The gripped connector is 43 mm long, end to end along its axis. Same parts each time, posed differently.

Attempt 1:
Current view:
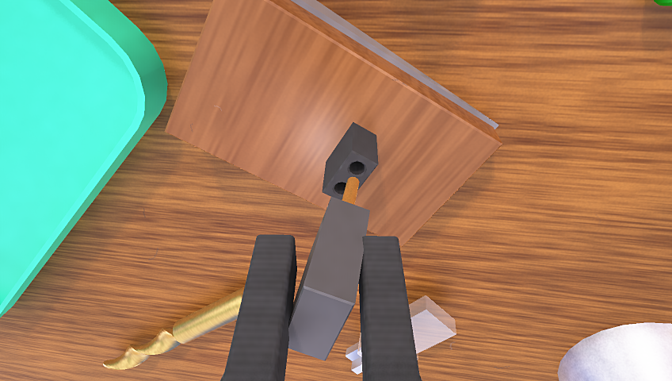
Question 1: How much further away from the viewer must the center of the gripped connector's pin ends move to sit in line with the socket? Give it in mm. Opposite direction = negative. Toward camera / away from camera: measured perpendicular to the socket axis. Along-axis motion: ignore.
0.2

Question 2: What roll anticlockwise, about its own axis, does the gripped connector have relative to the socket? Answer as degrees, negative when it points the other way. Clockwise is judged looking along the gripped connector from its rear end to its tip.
13

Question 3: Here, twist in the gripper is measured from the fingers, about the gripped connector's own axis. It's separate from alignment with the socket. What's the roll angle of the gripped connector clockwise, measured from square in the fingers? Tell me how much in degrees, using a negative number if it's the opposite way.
17

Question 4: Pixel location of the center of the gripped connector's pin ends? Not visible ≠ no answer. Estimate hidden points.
(348, 194)

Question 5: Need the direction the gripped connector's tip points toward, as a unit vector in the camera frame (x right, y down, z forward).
[0.16, -0.53, 0.83]

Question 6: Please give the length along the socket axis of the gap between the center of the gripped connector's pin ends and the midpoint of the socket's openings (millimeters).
7.0

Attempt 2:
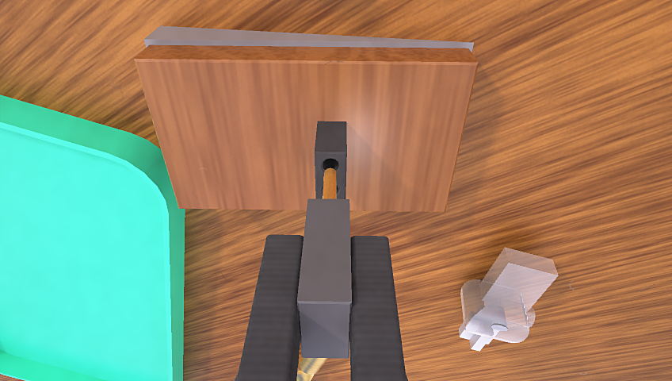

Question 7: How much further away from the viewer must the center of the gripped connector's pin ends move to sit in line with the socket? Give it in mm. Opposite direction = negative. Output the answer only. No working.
0.0

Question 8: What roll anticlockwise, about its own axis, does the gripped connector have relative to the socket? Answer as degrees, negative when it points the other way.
0

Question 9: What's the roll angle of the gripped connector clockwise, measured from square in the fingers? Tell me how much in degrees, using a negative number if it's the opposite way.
0

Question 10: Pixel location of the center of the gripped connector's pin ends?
(330, 185)

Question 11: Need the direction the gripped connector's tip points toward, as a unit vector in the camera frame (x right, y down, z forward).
[0.01, -0.61, 0.79]

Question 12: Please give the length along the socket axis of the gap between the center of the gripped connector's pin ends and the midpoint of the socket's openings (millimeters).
3.0

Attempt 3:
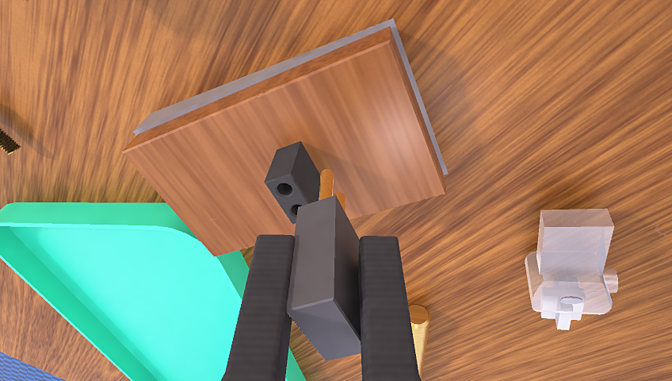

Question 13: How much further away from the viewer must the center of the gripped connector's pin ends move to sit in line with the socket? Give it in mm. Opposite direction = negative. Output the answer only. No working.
9.7

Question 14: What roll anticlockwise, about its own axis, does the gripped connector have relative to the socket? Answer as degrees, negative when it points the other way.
-2

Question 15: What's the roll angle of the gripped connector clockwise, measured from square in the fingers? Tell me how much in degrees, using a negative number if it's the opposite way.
-23

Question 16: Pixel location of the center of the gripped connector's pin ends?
(333, 185)

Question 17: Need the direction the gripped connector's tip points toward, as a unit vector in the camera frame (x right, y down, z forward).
[0.01, -0.61, 0.79]

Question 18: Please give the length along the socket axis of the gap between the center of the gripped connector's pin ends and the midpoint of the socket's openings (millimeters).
1.6

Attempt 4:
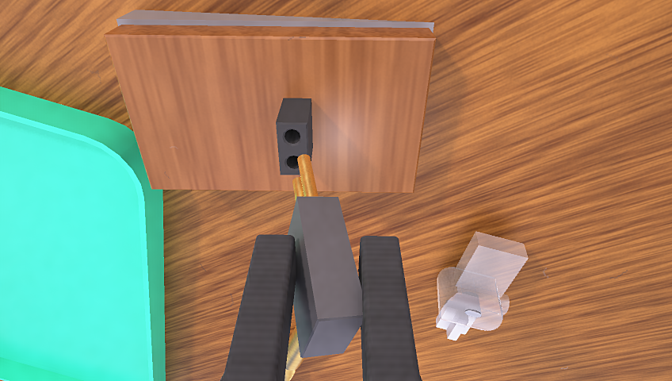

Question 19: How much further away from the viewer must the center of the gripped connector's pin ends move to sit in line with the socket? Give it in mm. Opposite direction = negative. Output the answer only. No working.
0.9

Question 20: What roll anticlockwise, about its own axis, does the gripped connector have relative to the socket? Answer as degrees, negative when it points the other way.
-12

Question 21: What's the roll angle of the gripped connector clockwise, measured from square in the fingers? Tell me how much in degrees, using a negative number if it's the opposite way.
13

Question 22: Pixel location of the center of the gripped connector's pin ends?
(301, 170)

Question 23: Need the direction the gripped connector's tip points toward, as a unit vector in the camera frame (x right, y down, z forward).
[-0.19, -0.75, 0.63]

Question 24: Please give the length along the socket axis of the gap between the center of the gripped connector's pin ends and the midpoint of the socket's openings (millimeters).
10.4

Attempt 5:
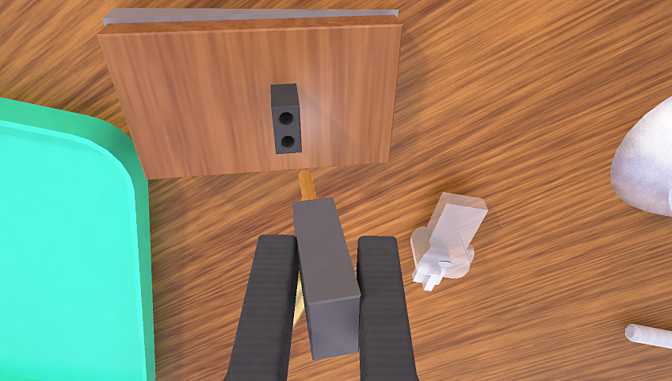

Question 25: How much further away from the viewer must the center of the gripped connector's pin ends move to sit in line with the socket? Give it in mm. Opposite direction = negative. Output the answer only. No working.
-2.6

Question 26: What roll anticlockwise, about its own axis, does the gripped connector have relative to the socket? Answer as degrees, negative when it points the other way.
1

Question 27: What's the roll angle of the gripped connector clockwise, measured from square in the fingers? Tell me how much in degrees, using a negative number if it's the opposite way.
-1

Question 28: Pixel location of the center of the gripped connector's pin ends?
(305, 187)

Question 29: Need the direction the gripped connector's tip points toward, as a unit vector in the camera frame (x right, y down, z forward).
[-0.18, -0.59, 0.78]

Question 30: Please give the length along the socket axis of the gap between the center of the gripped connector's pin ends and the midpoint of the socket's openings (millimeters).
25.7

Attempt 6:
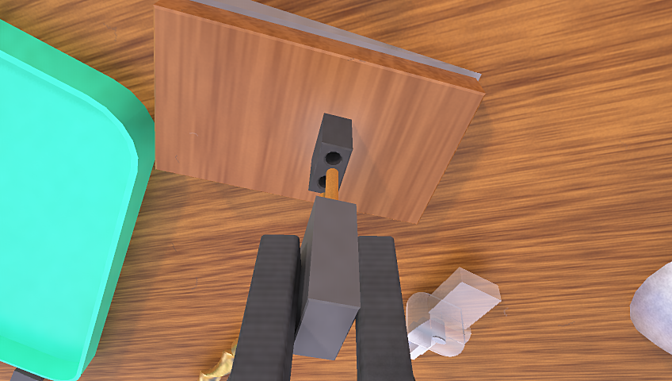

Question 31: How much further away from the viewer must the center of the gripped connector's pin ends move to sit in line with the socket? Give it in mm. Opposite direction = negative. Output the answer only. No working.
-0.5

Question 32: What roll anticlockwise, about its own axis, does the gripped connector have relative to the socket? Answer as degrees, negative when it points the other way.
0

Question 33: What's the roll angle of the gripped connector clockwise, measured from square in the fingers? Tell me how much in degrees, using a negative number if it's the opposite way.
14

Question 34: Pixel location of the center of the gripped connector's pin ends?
(328, 185)

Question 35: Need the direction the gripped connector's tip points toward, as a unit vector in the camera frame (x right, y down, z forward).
[0.01, -0.61, 0.79]

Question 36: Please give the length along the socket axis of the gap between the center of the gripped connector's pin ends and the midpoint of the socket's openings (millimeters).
5.6
